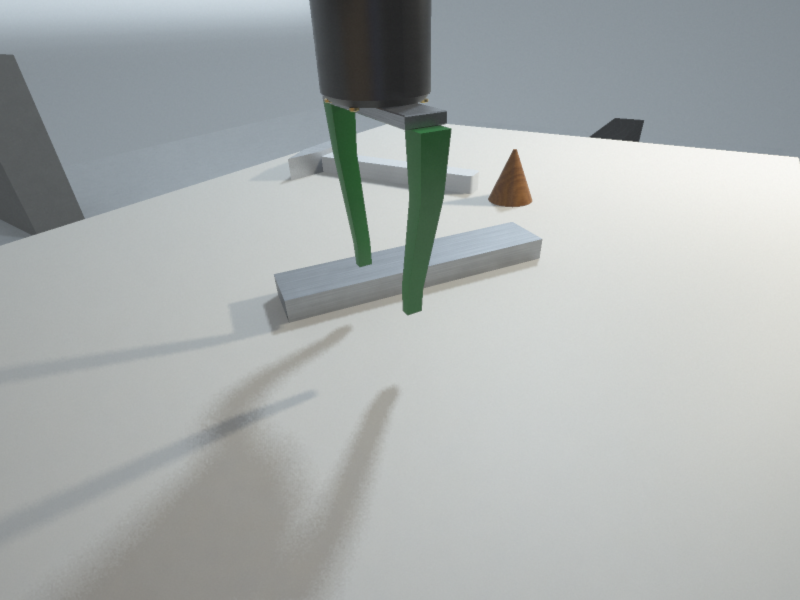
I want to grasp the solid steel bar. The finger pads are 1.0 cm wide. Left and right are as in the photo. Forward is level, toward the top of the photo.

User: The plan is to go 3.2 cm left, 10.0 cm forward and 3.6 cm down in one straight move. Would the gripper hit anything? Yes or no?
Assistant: Yes
